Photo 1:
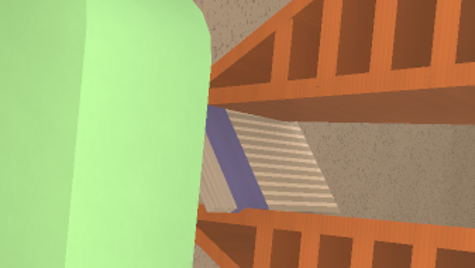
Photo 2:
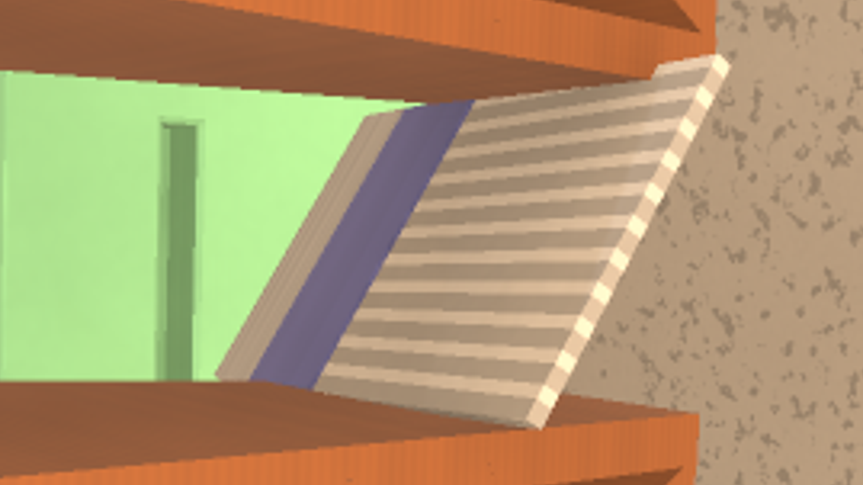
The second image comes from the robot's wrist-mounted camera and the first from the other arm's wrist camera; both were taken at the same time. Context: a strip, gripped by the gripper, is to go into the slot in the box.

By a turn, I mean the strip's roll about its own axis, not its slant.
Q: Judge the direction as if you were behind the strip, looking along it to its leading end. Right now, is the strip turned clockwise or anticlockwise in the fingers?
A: Clockwise
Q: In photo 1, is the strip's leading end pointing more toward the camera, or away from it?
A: Toward
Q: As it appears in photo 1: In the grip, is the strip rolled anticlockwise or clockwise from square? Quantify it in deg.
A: Anticlockwise, 31°
